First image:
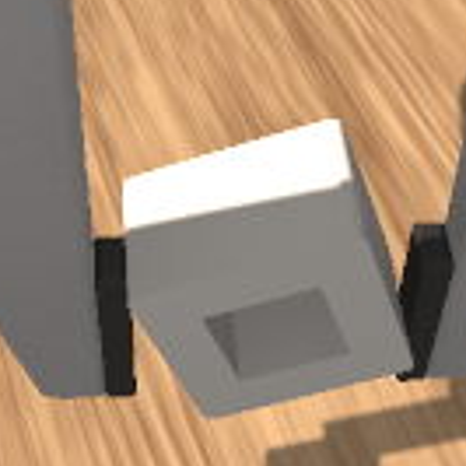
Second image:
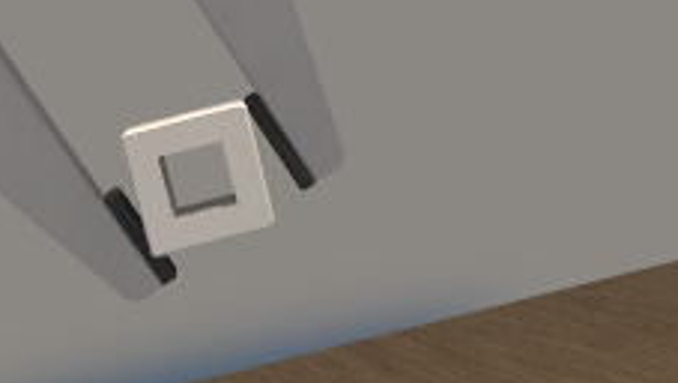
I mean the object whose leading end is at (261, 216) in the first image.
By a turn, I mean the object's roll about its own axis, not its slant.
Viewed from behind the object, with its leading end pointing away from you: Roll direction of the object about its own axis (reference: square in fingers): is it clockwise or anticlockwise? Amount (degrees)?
20° anticlockwise

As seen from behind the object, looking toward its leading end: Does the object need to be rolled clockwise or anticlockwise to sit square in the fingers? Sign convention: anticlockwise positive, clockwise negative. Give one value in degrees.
-20

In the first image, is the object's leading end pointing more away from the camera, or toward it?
Away
